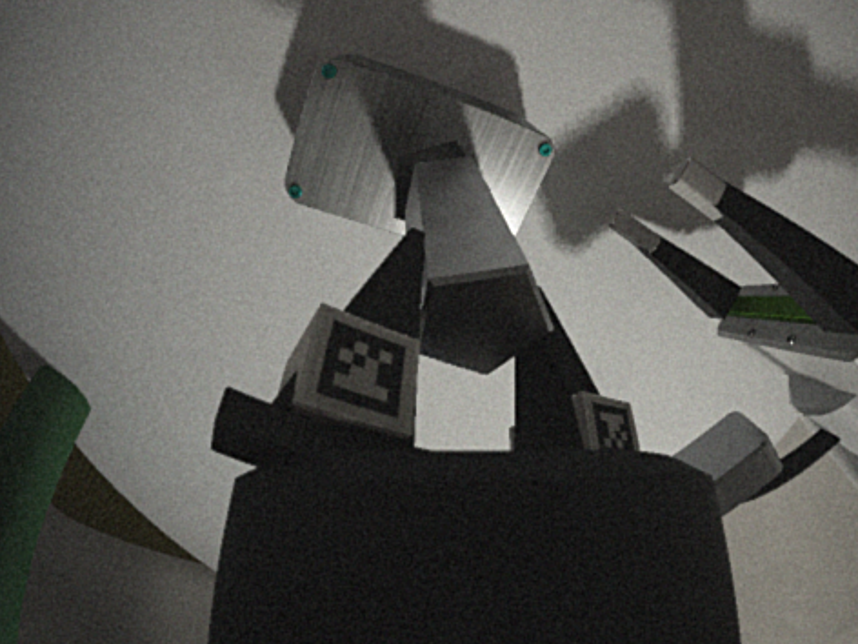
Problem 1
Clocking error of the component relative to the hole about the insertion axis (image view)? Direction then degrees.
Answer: CW 10 deg
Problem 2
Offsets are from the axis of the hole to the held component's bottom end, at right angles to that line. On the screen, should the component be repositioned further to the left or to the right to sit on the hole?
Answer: It should be repositioned further to the left.
